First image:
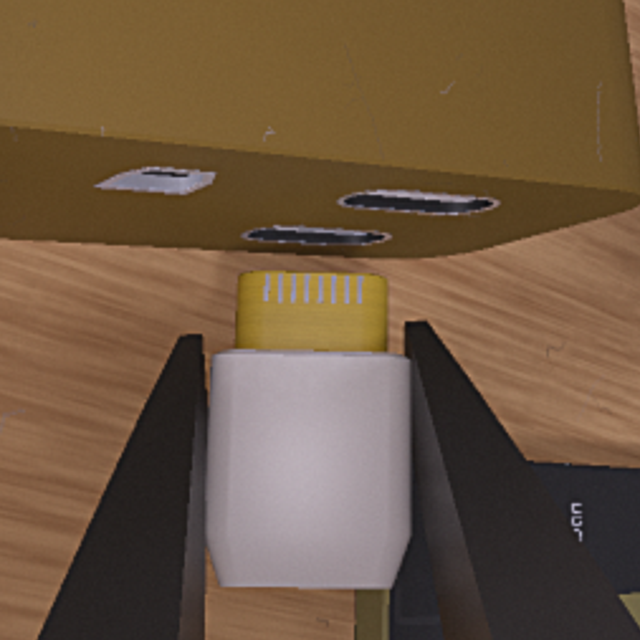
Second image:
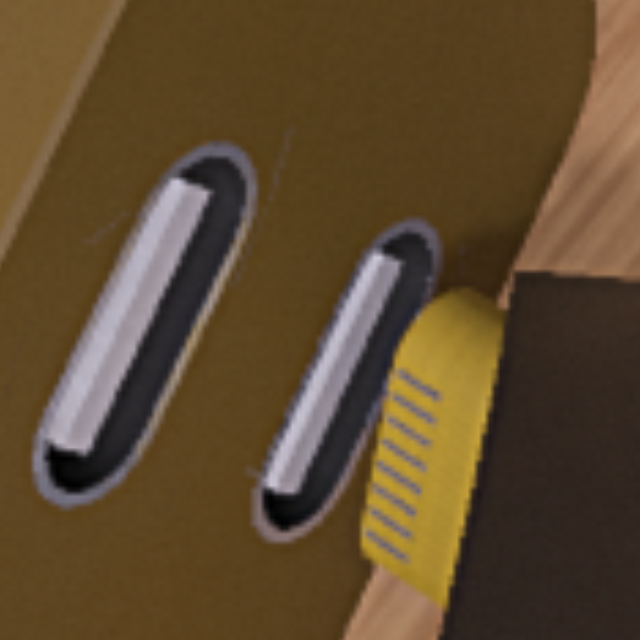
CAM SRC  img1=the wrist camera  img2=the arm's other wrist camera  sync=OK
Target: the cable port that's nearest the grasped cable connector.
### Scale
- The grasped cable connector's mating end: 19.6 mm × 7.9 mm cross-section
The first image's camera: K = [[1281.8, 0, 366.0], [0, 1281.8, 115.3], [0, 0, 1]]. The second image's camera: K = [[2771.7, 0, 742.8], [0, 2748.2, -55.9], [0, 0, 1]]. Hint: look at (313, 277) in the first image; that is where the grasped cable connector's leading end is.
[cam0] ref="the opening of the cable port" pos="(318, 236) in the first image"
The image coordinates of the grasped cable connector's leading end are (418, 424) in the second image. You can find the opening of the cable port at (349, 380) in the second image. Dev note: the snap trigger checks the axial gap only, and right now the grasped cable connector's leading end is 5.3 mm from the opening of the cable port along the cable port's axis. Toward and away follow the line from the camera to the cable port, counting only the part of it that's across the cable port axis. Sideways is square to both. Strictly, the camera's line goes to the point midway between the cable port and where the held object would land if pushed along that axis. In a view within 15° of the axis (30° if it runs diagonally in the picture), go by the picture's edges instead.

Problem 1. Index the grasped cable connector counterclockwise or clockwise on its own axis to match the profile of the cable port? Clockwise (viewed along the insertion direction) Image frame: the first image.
clockwise
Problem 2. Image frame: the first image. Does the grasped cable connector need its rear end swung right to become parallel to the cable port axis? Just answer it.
yes
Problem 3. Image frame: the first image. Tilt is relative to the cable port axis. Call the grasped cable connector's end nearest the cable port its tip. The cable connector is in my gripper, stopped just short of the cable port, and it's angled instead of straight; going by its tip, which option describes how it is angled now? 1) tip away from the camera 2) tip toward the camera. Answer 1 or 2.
1
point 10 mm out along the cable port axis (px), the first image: (322, 313)
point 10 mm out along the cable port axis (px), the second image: (477, 445)
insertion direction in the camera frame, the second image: [-0.83, -0.32, 0.46]
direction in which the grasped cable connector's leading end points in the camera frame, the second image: [-0.79, -0.40, 0.47]
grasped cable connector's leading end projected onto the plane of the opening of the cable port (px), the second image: (351, 390)
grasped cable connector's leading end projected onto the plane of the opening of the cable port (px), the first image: (311, 237)
